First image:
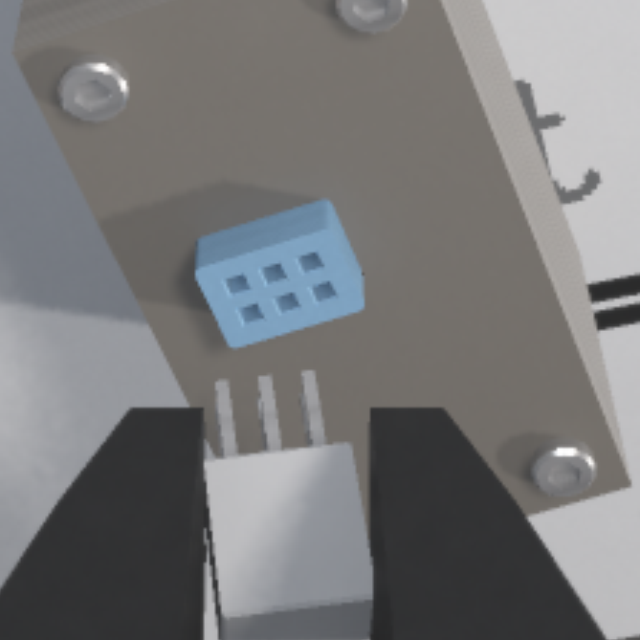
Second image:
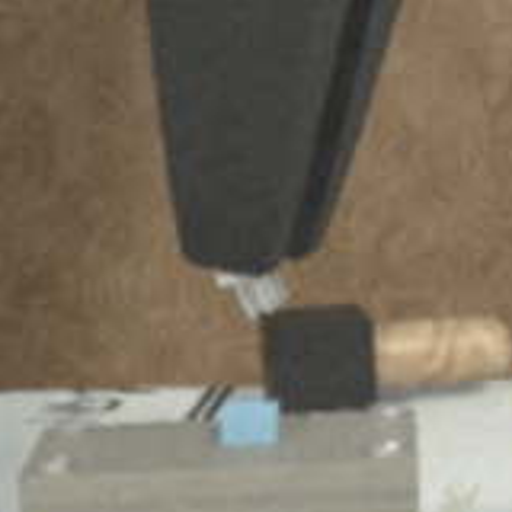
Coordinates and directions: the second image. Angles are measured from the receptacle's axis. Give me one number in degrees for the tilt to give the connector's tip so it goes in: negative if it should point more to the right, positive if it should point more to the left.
+21°
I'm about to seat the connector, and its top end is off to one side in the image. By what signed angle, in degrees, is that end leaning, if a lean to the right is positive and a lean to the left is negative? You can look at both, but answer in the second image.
-21°
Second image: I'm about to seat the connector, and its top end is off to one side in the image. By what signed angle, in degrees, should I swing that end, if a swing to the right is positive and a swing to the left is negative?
21°
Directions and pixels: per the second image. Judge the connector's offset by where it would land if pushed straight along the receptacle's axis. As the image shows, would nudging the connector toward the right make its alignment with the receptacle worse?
Yes
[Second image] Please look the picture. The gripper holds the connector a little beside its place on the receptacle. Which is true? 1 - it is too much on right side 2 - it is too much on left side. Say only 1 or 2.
1
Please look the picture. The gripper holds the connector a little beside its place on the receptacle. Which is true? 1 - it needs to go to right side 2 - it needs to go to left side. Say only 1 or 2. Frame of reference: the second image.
2
